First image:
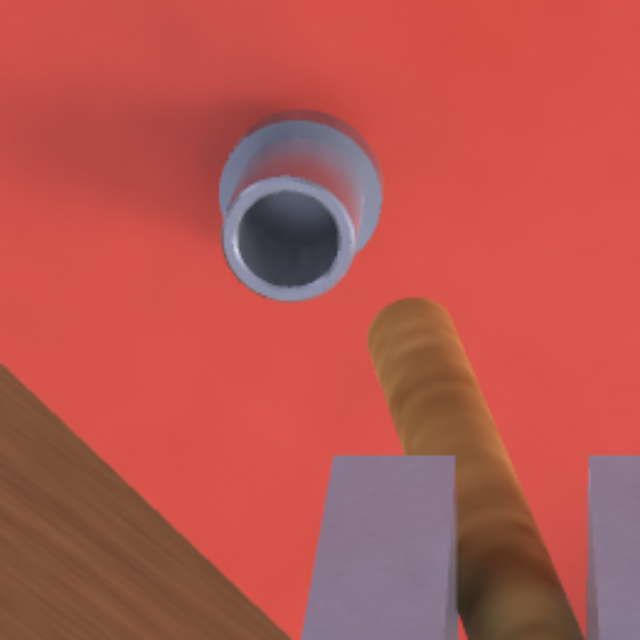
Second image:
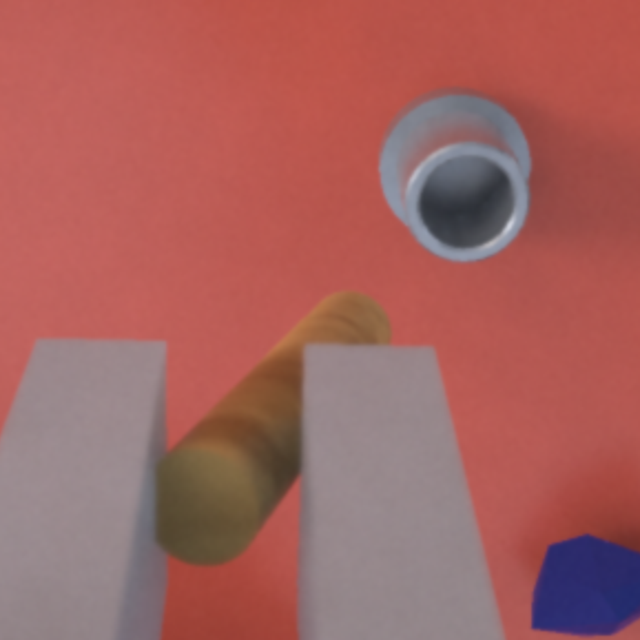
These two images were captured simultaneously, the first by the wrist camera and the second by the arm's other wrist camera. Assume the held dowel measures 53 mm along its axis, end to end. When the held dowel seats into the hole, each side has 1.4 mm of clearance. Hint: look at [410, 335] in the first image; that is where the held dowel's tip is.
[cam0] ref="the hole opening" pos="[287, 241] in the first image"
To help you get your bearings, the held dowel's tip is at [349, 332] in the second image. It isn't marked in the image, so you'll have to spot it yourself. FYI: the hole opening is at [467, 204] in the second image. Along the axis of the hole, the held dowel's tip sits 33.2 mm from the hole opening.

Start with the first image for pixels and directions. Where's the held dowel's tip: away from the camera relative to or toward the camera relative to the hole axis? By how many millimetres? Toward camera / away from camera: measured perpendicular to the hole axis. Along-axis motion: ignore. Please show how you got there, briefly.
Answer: The first image: leading end at [410, 335], hole at [287, 241]
The second image: leading end at [349, 332], hole at [467, 204]
Let g be the gap along the axis, d the offset away from the first image's camera, and s the offset to the right in the first image
s ≈ 14.1 mm
In the first image it looks 5.4 mm out along the axis: 0.37 g + 0.93 d - 0.08 s = 5.4
In the second image it looks 7.9 mm out along the axis: 0.33 g - 0.77 d - 0.54 s = 7.9
Solving: g = 32.9 mm, d = -6.1 mm
So: 6.1 mm toward
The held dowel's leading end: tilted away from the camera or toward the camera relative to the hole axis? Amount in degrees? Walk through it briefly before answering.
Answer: Leading end at [410, 335]
30 mm back along its center line: [480, 521]
If it were straight, that would be at [392, 479]
The difference has a component of 30.8 px away from the camera
At about 10.83 px/mm, that's 30.8 / 10.83 = 2.8 mm
Its rear end leans asin(2.8 / 30) = 5° that way, so its leading end points toward the camera
So: 5° toward
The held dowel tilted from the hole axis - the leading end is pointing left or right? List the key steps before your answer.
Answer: Leading end at [410, 335]
30 mm back along its center line: [480, 521]
If it were straight, that would be at [392, 479]
The difference has a component of 96.4 px right
At about 12.09 px/mm, that's 96.4 / 12.09 = 8.0 mm
Its rear end leans asin(8.0 / 30) = 15° that way, so its leading end points left
So: left
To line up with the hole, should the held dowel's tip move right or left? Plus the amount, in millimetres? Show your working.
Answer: Leading end at [410, 335], hole at [287, 241]
Gap along the axis ≈ 33.2 mm
Pushed straight in, it lands at [424, 216]
Its miss has a component of 129.2 px right
Scale that way ≈ 9.14 px/mm
Offset = 129.2 / 9.14 = 14.1 mm
So: 14.1 mm left
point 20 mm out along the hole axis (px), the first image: [267, 311]
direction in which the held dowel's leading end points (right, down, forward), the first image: [-0.24, -0.48, 0.84]
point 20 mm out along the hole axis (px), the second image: [488, 263]
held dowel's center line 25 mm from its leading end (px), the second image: [292, 399]
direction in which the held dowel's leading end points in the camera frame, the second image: [0.24, -0.28, 0.93]
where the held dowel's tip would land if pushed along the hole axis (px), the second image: [338, 225]
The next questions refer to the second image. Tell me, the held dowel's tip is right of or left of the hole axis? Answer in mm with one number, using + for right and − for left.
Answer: -15.3
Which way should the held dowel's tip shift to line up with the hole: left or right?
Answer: right
